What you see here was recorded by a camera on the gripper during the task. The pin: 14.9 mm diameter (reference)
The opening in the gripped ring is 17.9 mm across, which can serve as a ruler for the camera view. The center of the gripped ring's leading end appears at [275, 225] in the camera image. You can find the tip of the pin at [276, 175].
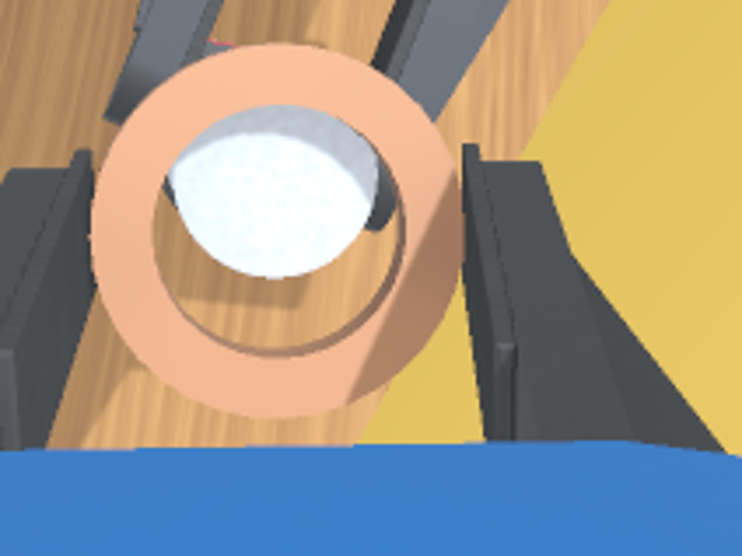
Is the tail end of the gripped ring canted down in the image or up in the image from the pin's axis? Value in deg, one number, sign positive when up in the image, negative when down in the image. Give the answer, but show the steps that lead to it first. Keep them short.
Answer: Leading end at [275, 225]
10 mm back along its center line: [287, 241]
If it were straight, that would be at [287, 241]
The difference has a component of 0.0 px down in the image
At about 14.85 px/mm, that's 0.0 / 14.85 = 0.0 mm
Its tail end leans asin(0.0 / 10) = 0° that way
Final answer: 0

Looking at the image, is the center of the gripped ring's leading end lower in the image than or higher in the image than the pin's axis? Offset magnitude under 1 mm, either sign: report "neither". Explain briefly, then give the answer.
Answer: Leading end at [275, 225], pin at [276, 175]
Gap along the axis ≈ 1.1 mm
Pushed straight on, it lands at [274, 223]
Its miss has a component of 48.0 px down in the image
Scale that way ≈ 13.71 px/mm
Offset = 48.0 / 13.71 = 3.5 mm
Final answer: lower
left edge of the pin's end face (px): [173, 176]
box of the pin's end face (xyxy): [173, 74, 376, 277]
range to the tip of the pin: 14.2 cm
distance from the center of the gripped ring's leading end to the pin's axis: 3.5 mm
